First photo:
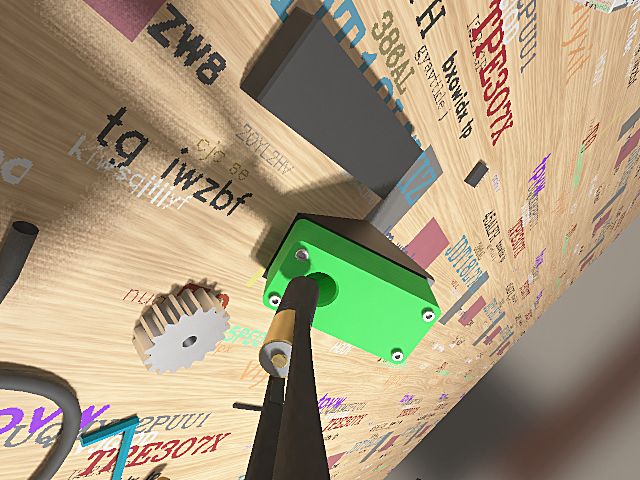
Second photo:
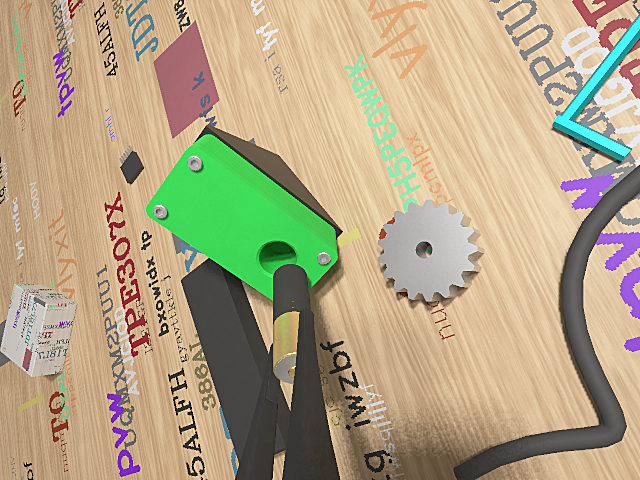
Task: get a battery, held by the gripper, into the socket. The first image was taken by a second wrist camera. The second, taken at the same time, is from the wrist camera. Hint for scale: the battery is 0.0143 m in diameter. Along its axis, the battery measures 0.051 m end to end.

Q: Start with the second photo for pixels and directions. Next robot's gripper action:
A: Tilt the battery's tail end 6° left and 6° towards the camera, pivoting on its tip. Shift the battery 6.3 mm left and 3.6 mm towards the camera. Then guide it straight in.
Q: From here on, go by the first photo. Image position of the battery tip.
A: (303, 291)
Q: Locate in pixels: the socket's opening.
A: (318, 289)
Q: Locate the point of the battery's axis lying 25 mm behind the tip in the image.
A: (293, 320)
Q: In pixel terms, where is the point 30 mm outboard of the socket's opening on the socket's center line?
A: (318, 330)
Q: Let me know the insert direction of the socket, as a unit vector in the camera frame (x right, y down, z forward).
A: [0.00, -0.41, 0.91]
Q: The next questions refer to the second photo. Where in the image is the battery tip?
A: (290, 277)
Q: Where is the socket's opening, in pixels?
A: (277, 260)
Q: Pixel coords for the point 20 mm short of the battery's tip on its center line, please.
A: (291, 308)
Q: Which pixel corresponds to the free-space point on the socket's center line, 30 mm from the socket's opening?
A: (270, 297)
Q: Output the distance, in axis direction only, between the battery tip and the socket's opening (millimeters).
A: 7.0
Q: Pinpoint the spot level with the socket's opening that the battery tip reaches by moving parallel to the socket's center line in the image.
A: (291, 269)
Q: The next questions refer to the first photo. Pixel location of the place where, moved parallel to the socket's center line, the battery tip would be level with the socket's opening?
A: (303, 282)
